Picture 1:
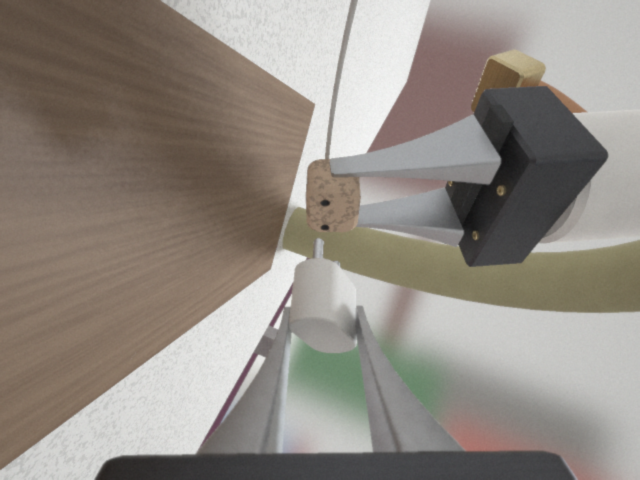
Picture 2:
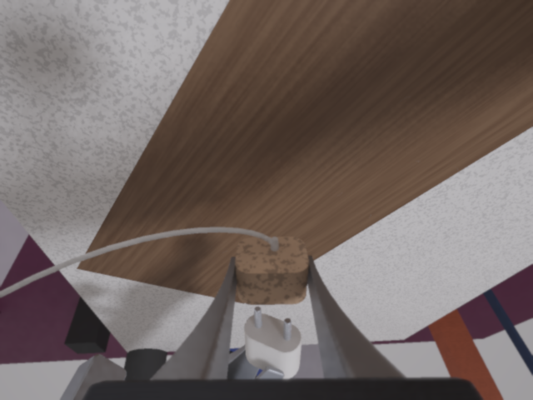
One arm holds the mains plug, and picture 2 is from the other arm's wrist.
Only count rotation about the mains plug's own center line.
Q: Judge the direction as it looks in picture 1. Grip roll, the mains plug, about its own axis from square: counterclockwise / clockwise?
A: Counterclockwise
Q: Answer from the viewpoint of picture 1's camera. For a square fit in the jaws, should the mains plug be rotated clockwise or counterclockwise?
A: Clockwise
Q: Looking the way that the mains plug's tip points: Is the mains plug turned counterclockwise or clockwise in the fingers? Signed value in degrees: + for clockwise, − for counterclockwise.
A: -26
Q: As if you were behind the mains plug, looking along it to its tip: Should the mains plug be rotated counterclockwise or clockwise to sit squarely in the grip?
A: Clockwise
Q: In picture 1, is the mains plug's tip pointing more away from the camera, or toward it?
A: Away
